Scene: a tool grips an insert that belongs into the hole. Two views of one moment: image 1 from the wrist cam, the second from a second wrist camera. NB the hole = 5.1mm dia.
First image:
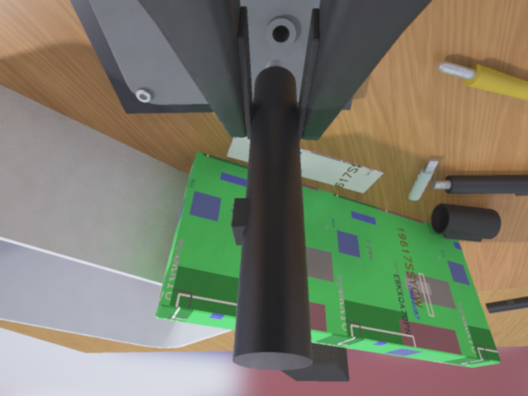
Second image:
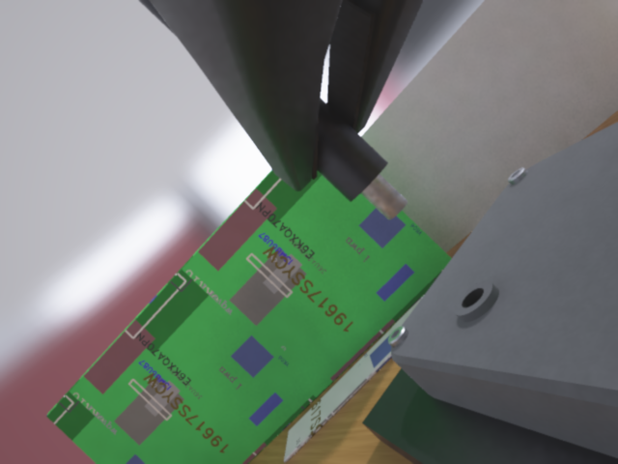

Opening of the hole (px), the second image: (472, 297)
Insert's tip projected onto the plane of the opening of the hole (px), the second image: (483, 293)
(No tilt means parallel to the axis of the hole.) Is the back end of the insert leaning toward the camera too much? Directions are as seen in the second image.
Yes
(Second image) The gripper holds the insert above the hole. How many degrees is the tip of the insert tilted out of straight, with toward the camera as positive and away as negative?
-2°
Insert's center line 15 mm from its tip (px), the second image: (338, 153)
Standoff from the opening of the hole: 21.5 mm
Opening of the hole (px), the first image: (280, 34)
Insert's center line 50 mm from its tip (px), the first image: (273, 246)
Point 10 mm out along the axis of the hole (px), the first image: (280, 52)
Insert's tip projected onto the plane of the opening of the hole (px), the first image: (277, 25)
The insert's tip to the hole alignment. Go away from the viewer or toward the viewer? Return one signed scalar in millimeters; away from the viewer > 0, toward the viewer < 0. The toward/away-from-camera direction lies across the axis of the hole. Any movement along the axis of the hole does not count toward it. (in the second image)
1.6
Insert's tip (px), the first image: (275, 68)
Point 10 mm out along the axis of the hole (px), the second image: (434, 260)
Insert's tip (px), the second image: (398, 210)
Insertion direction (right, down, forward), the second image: [0.72, 0.69, 0.01]
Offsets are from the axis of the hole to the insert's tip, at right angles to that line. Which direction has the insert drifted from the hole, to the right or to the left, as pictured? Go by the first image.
It has drifted to the left.
